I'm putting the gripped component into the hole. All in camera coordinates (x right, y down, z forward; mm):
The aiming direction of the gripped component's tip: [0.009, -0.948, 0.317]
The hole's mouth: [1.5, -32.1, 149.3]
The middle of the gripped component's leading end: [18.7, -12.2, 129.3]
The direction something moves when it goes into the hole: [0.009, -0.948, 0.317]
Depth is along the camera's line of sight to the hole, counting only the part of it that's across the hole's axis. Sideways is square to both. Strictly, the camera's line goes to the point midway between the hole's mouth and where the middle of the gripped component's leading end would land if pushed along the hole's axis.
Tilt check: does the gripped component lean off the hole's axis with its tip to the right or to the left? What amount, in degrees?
0°
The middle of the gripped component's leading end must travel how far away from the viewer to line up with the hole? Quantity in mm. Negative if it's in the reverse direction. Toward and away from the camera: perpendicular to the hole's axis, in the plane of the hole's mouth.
11.2
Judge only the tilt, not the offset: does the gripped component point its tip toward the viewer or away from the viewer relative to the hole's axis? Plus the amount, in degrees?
0°
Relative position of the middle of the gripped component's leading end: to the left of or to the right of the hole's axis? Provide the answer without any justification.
right
